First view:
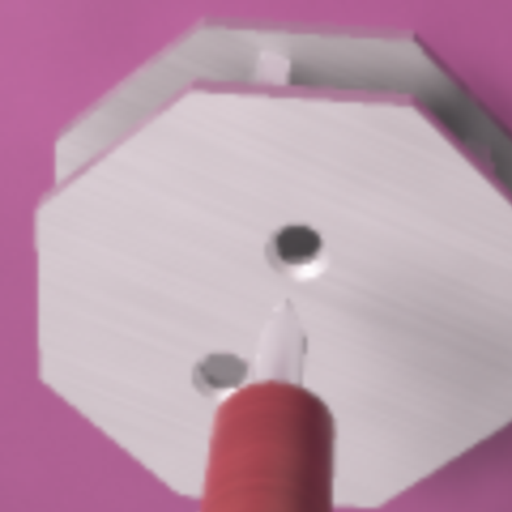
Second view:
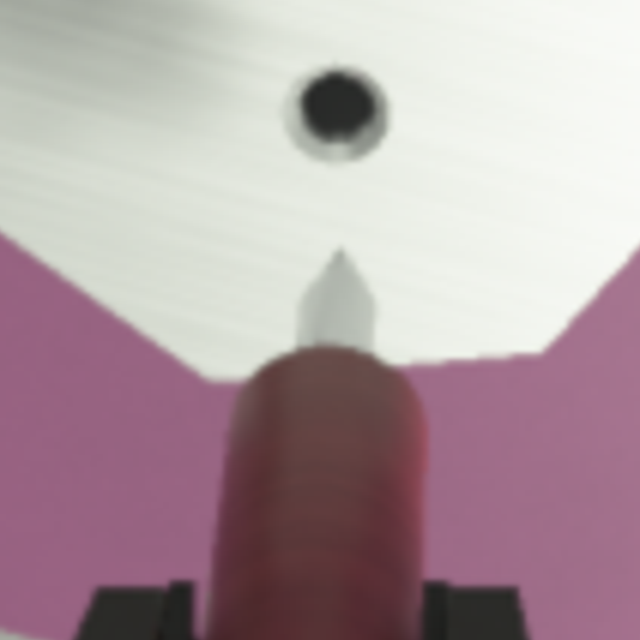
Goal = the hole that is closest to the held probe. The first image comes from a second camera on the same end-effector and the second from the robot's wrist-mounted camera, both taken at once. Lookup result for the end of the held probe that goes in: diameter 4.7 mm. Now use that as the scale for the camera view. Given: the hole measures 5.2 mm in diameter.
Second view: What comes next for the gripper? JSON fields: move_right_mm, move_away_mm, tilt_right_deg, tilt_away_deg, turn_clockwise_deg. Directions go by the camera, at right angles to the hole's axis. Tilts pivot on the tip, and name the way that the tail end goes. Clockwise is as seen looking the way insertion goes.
{"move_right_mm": -1.4, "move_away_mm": -3.5, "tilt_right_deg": -1, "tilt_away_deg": -3, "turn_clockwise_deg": 0}
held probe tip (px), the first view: (286,300)
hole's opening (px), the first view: (298,251)
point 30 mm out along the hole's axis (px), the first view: (282,436)
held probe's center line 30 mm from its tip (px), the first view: (267,493)
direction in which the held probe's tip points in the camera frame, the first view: [0.02, -0.48, 0.88]
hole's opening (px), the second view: (336,114)
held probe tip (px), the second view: (342,253)
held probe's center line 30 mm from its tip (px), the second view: (321,516)
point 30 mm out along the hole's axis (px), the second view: (311,316)
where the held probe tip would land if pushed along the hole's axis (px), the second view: (351,164)
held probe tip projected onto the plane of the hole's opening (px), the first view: (294,222)

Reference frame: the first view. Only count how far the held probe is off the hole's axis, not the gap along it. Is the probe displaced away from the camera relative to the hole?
No

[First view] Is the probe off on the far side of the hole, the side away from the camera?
No
